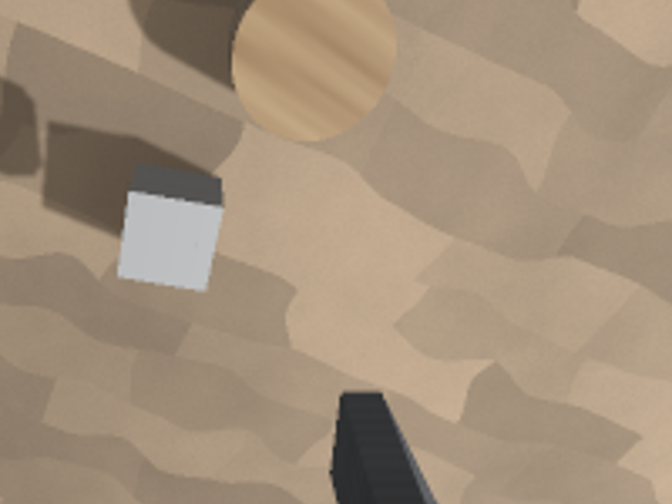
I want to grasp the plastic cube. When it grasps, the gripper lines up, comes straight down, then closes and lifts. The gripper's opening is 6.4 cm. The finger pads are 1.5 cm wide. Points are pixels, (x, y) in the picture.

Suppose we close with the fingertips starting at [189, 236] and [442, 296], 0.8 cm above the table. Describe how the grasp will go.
A finger hits the plastic cube on the way in.
